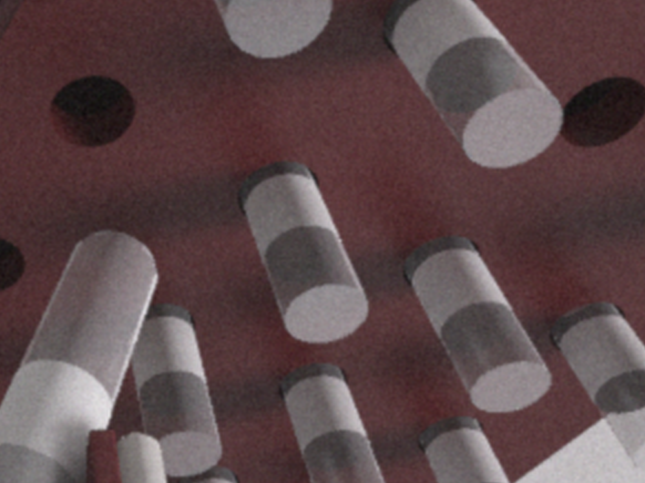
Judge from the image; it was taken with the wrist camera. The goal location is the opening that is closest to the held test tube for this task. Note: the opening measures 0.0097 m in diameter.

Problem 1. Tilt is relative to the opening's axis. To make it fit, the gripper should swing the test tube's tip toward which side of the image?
Left
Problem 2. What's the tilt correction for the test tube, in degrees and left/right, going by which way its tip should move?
20.6° left
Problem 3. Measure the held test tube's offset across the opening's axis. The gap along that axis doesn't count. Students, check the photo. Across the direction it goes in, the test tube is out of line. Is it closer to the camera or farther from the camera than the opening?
Farther
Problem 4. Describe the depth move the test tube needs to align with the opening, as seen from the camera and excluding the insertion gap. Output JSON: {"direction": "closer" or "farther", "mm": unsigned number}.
{"direction": "closer", "mm": 4}
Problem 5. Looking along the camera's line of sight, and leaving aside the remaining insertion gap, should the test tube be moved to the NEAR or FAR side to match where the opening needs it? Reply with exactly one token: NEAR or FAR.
NEAR
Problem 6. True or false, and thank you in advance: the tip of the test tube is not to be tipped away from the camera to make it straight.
True
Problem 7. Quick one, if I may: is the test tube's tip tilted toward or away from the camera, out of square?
Away
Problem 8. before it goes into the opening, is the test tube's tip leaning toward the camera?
no
